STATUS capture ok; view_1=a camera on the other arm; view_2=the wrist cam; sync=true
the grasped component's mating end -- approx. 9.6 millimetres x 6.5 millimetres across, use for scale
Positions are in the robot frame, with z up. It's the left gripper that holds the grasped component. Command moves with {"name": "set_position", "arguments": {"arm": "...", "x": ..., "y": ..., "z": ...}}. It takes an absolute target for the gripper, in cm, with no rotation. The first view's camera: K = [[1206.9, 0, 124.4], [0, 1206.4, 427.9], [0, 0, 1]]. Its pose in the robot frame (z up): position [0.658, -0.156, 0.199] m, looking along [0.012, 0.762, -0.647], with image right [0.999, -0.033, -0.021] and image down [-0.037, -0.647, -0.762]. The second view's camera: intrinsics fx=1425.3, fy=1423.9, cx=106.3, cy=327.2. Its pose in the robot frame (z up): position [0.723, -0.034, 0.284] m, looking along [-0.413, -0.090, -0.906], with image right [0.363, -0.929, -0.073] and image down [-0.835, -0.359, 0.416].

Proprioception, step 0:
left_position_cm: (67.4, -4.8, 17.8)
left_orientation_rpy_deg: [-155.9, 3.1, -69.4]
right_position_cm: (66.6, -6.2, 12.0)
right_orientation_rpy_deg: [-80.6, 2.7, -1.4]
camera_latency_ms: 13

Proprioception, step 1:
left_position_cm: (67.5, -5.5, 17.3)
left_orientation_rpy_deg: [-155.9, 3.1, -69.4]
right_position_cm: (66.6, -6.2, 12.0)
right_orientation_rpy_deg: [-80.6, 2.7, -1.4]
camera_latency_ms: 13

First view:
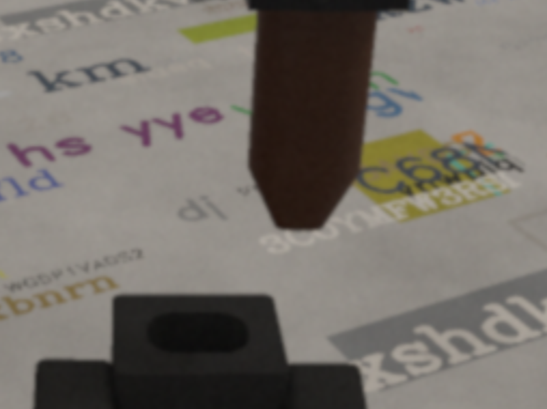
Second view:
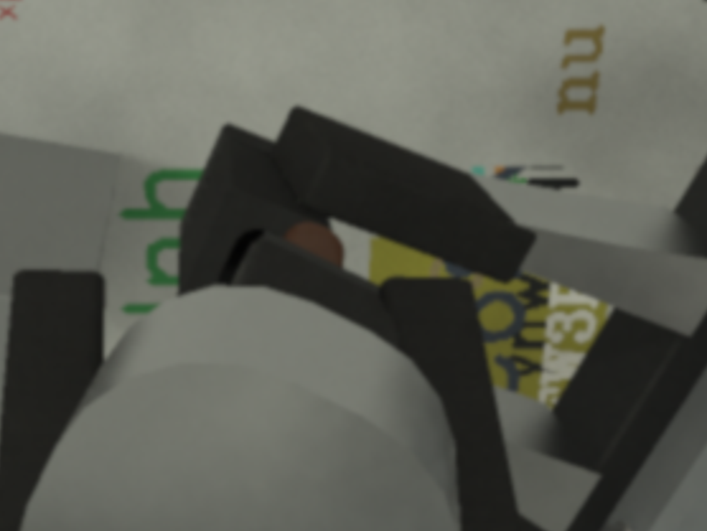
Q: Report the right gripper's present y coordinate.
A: -6.2

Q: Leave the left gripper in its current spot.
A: {"name": "set_position", "arguments": {"arm": "left", "x": 67.5, "y": -5.5, "z": 17.3}}
